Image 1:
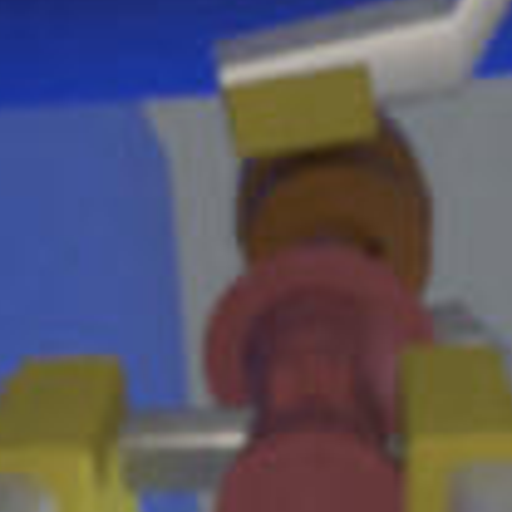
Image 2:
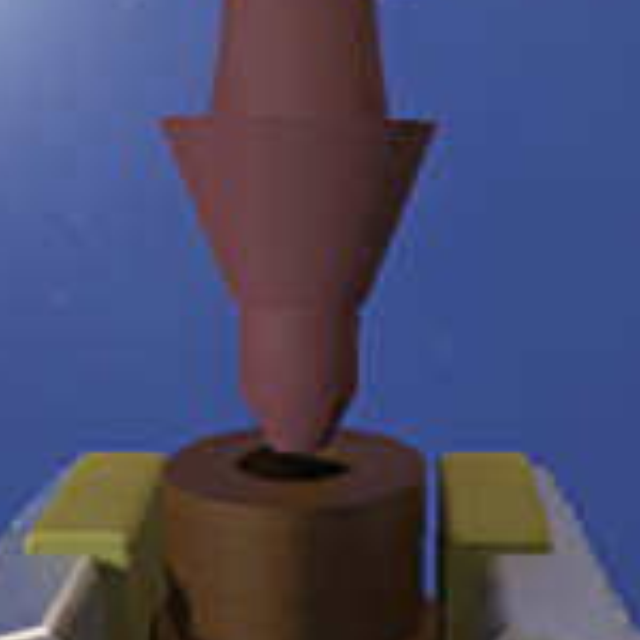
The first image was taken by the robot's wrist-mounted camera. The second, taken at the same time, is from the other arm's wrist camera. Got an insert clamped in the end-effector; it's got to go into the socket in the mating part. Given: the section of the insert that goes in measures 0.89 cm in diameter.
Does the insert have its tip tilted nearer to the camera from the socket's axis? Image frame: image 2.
Yes

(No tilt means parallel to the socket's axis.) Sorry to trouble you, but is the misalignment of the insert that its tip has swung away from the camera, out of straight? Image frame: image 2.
No

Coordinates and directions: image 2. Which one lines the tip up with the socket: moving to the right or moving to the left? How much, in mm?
0.2 mm left

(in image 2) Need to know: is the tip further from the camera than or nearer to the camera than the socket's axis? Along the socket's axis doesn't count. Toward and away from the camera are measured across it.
Further

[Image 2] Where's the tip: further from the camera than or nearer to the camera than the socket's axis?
Further
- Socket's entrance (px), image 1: (338, 258)
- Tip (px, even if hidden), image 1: (323, 262)
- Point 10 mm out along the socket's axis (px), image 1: (343, 294)
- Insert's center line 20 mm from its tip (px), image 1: (320, 340)
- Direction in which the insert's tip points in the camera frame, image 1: [-0.01, -0.35, 0.94]
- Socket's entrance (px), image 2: (296, 462)
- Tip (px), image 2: (299, 445)
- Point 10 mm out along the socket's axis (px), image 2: (295, 330)
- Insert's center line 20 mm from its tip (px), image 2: (299, 176)
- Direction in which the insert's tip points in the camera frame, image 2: [-0.02, 0.98, 0.20]
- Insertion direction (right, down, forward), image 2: [-0.01, 0.97, 0.25]
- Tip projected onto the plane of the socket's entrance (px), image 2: (299, 455)
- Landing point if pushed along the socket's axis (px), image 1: (323, 259)
